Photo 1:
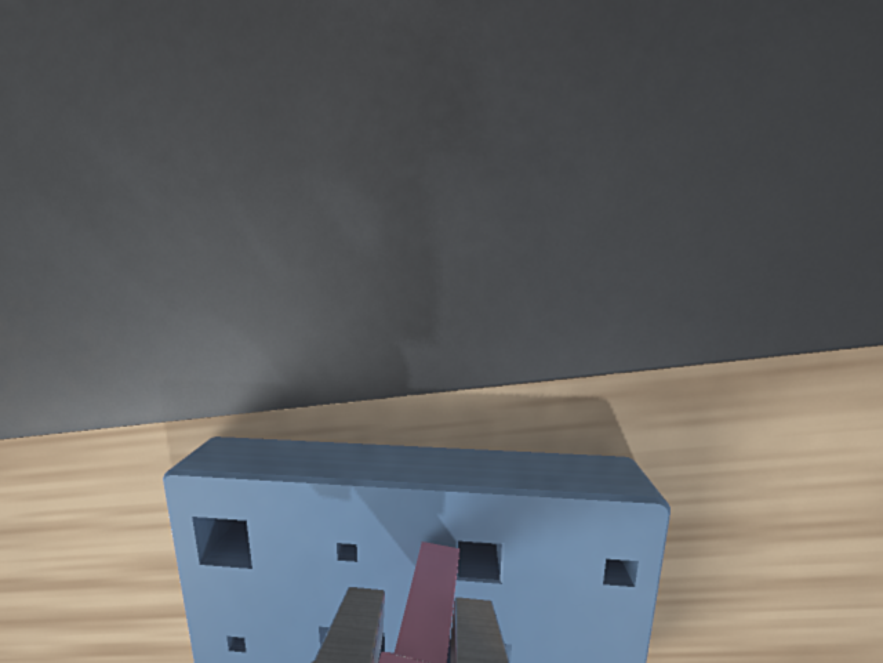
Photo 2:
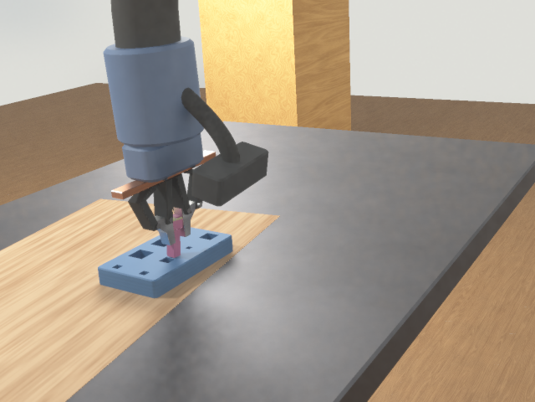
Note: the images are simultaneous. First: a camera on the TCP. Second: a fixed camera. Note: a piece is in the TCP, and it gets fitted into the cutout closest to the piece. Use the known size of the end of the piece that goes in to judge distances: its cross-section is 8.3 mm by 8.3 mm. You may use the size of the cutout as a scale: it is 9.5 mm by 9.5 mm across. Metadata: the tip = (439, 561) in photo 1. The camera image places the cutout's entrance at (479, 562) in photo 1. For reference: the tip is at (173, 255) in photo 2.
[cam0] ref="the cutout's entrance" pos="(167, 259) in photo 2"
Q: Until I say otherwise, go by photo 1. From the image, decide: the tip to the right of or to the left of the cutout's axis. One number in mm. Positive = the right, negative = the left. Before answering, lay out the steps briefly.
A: Tip at (439, 561), cutout at (479, 562)
Gap along the axis ≈ 0.5 mm
Pushed straight in, it lands at (439, 559)
Its miss has a component of 40.4 px to the left
Scale that way ≈ 4.56 px/mm
Offset = 40.4 / 4.56 = 8.9 mm
Answer: -8.9
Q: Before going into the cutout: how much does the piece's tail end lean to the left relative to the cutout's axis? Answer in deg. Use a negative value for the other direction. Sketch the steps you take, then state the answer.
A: Tip at (439, 561)
20 mm back along its center line: (422, 655)
If it were straight, that would be at (431, 659)
The difference has a component of 9.1 px to the left
At about 5.94 px/mm, that's 9.1 / 5.94 = 1.5 mm
Its tail end leans asin(1.5 / 20) = 4° that way, so its tip points to the right
Answer: +4
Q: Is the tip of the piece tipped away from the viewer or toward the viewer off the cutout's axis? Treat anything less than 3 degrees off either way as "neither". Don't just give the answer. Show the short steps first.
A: Tip at (439, 561)
20 mm back along its center line: (422, 655)
If it were straight, that would be at (431, 659)
The difference has a component of 2.0 px toward the viewer
At about 4.68 px/mm, that's 2.0 / 4.68 = 0.4 mm
Its tail end leans asin(0.4 / 20) = 1° that way, so its tip points away from the viewer
Answer: neither
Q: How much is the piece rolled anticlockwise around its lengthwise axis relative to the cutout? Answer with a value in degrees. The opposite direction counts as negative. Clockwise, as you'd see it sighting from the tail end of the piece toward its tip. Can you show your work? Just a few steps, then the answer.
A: Across its tip, its midline runs from (420, 557) to (457, 565)
Matched to the cutout, that would run from (420, 558) to (457, 563)
So it's rolled about 4° clockwise
Answer: -4
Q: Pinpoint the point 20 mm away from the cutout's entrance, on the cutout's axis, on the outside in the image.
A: (484, 660)
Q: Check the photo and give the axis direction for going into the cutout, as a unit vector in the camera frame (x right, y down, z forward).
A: [0.09, -0.21, 0.97]
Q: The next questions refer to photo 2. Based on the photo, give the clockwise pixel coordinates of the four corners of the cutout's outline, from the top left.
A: (159, 260), (166, 256), (175, 258), (168, 262)
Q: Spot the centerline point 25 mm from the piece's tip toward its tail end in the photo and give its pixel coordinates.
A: (172, 227)
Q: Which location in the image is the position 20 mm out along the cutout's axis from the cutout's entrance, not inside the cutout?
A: (165, 238)
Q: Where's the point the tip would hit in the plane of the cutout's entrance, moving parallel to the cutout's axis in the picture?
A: (173, 256)
